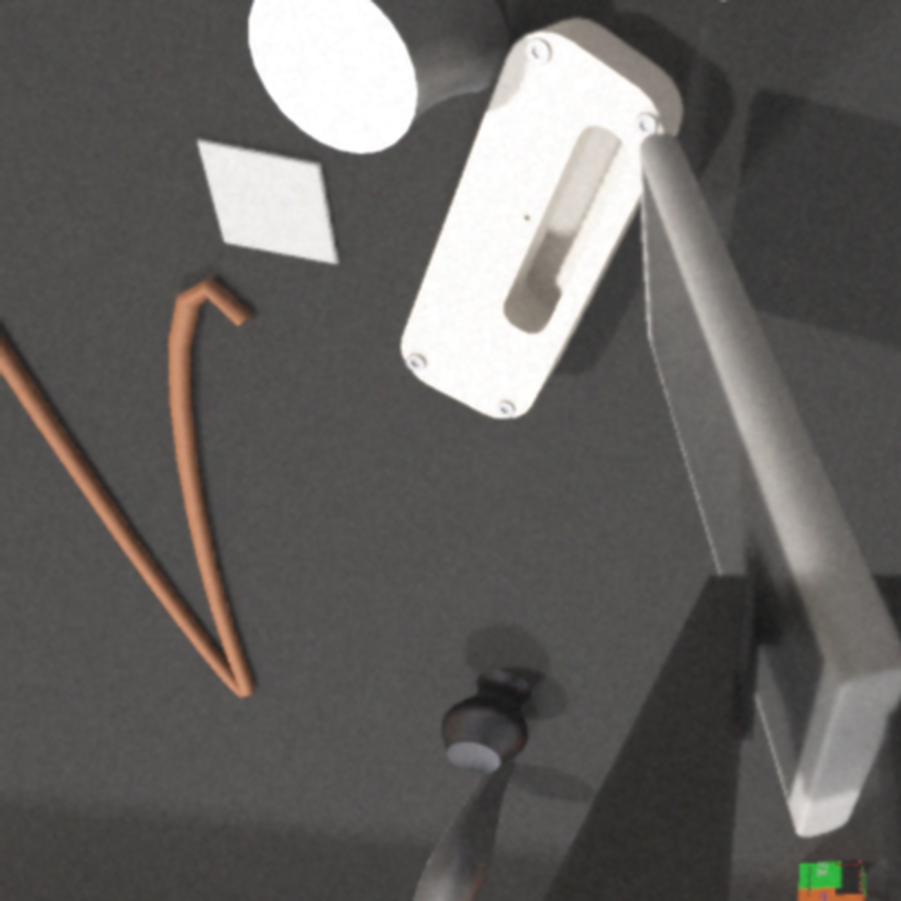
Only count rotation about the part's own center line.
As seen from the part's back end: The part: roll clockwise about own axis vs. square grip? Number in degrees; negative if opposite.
7
